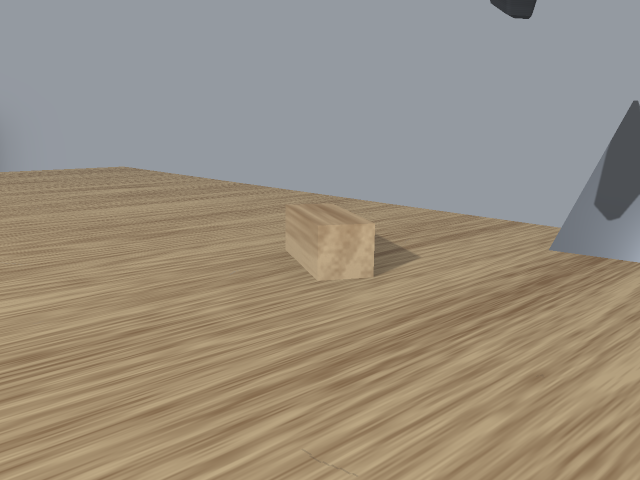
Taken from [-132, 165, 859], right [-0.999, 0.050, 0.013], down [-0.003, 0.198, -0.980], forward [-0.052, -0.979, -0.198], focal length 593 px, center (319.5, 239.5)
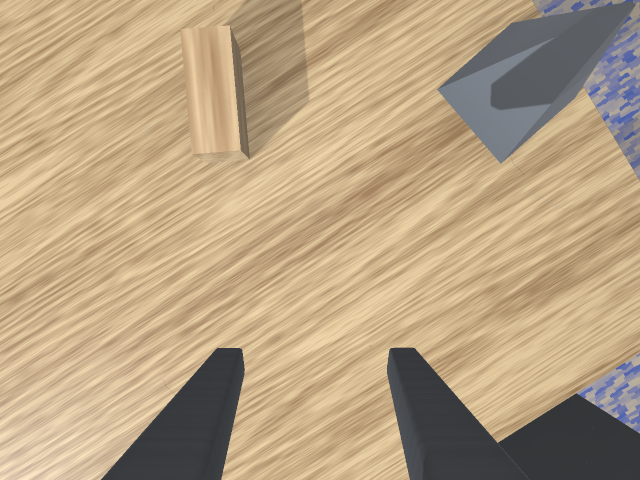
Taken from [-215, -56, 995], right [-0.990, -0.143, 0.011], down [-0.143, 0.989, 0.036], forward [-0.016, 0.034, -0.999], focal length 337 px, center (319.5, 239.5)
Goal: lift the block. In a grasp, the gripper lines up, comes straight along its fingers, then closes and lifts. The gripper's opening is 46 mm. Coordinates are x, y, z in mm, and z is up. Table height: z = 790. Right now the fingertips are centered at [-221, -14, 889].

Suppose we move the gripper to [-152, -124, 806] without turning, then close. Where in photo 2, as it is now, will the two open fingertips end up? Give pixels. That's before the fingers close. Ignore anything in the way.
[178, 88] and [261, 89]

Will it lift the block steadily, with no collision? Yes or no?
Yes
